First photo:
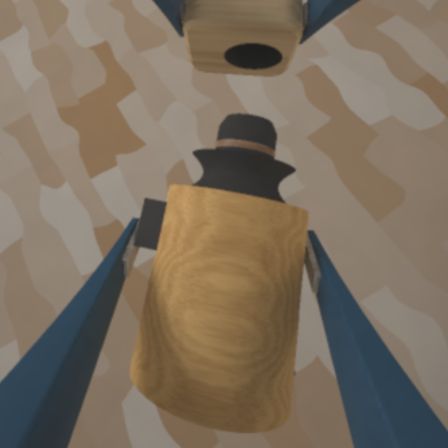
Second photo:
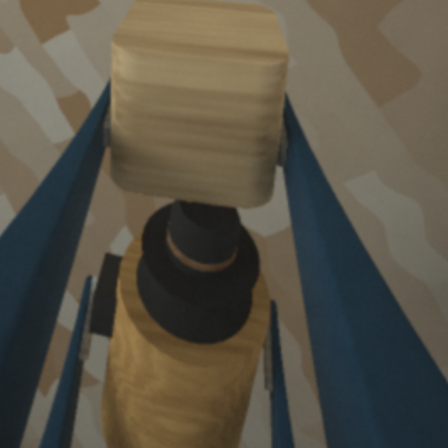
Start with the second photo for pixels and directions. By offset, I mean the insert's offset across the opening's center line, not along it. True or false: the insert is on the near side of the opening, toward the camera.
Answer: False
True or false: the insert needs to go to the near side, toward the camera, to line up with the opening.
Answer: True
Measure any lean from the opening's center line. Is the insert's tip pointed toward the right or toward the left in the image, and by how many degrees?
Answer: Toward the right, 5°
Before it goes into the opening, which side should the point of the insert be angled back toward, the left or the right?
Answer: It should be angled back toward the left.
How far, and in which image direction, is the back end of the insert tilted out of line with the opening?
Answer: 5° to the left
